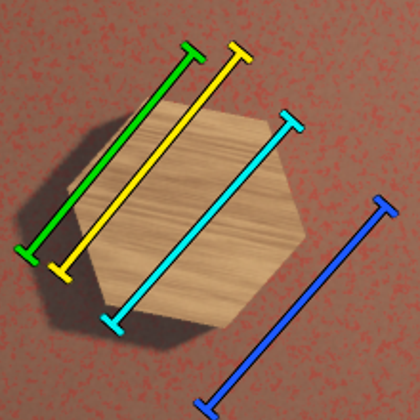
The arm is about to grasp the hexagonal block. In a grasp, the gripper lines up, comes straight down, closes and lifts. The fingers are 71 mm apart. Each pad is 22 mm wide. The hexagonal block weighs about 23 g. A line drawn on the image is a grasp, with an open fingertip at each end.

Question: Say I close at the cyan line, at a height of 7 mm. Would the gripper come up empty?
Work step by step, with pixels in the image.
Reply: Open fingertips: [112, 324] and [292, 121]
Way in: clear.
The fingers overlap it by 8 mm from their tips.
Width at the pads: 61 mm
Once gripped, the pads press on it head-on.
Weight: about 23 g
Center of mass: [187, 213], 4 mm horizontally from the middle of where it's gripped
The pads can hold that.
Answer: No.
